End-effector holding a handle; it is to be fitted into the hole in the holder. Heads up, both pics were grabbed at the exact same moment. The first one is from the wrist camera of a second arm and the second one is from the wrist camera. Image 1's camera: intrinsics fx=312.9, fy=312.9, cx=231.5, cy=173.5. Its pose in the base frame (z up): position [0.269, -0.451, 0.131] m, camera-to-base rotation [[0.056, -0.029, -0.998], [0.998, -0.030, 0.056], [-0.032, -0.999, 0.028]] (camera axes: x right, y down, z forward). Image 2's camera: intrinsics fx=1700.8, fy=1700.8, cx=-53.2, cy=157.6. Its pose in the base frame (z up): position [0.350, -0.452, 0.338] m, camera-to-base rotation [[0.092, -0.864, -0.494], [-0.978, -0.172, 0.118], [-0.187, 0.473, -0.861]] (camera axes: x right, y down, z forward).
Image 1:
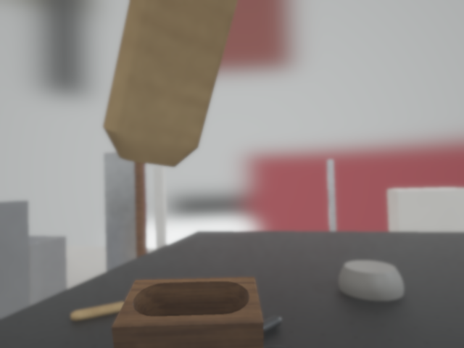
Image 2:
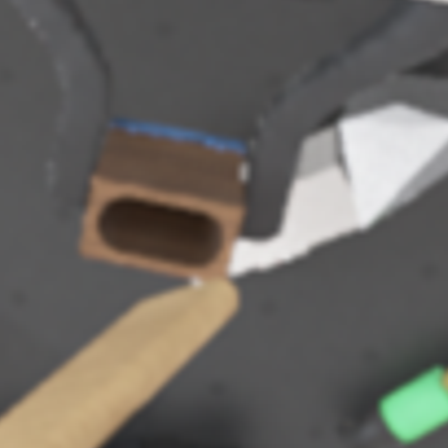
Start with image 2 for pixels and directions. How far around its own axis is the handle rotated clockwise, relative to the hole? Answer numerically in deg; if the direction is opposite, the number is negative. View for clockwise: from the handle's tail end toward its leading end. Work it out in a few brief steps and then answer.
Across its leading end, its midline runs from (189, 289) to (198, 311)
Matched to the hole, that would run from (196, 289) to (191, 311)
So it's rolled about 35° counterclockwise
Answer: -35
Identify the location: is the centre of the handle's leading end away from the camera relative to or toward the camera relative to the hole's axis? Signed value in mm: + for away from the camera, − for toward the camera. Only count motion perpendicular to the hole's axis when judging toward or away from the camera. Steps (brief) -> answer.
Image 2: leading end at (194, 300), hole at (160, 232)
Image 1: leading end at (148, 161), hole at (191, 297)
Let g be the gap along the axis, d the offset away from image 2's camera, and s the offset to the right in image 2
s ≈ 6.0 mm
In image 2 it looks 8.8 mm out along the axis: 0.29 g + 0.96 d - 0.04 s = 8.8
In image 1 it looks 21.0 mm out along the axis: 0.83 g + 0.56 d + 0.02 s = 21.0
Solving: g = 23.6 mm, d = 2.3 mm
Answer: 2.3
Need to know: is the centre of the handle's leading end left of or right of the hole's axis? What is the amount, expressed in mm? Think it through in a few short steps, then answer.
Leading end at (194, 300), hole at (160, 232)
Gap along the axis ≈ 23.6 mm
Pushed straight in, it lands at (198, 251)
Its miss has a component of 39.6 px right
Scale that way ≈ 6.57 px/mm
Offset = 39.6 / 6.57 = 6.0 mm
Answer: right, 6.0 mm
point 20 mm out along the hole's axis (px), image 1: (187, 185)
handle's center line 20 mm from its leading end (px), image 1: (179, 35)
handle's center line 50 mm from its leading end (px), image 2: (57, 424)
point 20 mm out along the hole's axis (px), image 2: (154, 271)
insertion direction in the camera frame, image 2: [0.16, -0.24, 0.96]
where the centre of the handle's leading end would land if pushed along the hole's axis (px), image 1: (157, 292)
